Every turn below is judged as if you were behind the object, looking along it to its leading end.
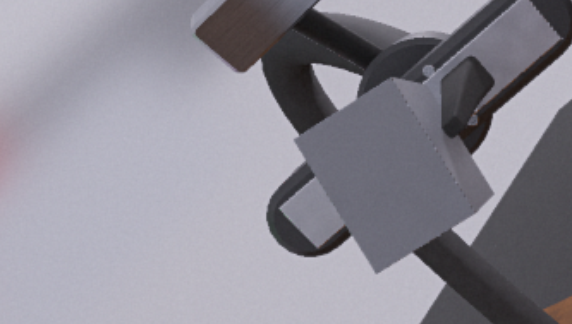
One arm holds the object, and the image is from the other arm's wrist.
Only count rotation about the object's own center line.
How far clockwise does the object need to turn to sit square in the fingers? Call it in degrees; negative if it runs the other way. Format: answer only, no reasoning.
8.7

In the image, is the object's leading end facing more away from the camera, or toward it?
Toward

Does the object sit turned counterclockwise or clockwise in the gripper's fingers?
Counterclockwise
